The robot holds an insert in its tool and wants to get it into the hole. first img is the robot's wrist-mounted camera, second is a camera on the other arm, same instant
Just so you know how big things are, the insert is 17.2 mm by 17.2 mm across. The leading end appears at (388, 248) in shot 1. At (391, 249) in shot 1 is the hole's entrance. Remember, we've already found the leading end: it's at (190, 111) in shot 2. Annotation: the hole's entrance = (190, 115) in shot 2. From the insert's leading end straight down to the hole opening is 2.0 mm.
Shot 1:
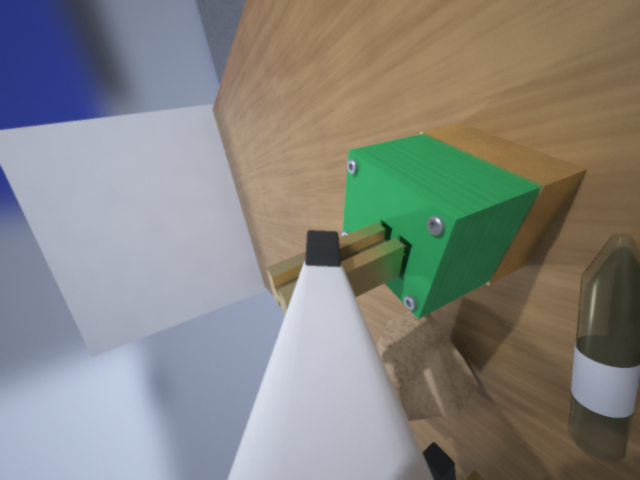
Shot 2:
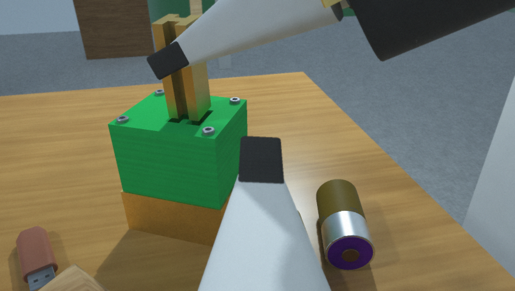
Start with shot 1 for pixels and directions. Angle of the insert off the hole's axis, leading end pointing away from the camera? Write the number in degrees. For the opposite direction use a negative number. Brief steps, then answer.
If it were straight, the insert would be seen about 56° from end-on
It's seen about 60° from end-on
Its tail end leans 60 - 56 = 4° farther from the camera, so its leading end points closer to the camera
=> -4
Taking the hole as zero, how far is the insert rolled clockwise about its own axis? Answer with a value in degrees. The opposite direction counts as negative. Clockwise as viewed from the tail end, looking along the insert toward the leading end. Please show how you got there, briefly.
Across its leading end, its midline runs from (375, 237) to (401, 261)
Matched to the hole, that would run from (375, 237) to (401, 261)
So it's rolled about 0°
=> 0
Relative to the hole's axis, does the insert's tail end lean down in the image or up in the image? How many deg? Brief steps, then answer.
Leading end at (388, 248)
30 mm back along its center line: (325, 277)
If it were straight, that would be at (325, 273)
The difference has a component of 3.5 px down in the image
At about 2.63 px/mm, that's 3.5 / 2.63 = 1.3 mm
Its tail end leans asin(1.3 / 30) = 2° that way, so its leading end points up in the image
=> 2° down
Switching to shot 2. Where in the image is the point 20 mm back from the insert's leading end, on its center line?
(185, 77)
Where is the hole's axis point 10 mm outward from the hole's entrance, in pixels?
(188, 98)
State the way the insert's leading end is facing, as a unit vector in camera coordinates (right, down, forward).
[0.03, 0.83, 0.56]
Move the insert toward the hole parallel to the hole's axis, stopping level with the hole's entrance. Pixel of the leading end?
(191, 115)
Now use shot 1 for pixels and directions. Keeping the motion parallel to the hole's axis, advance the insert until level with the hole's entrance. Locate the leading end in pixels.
(391, 247)
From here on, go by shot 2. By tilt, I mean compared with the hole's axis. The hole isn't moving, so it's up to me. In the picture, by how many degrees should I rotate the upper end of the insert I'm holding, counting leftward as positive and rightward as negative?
-2°
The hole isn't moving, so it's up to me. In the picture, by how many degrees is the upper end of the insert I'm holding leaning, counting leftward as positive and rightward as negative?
2°
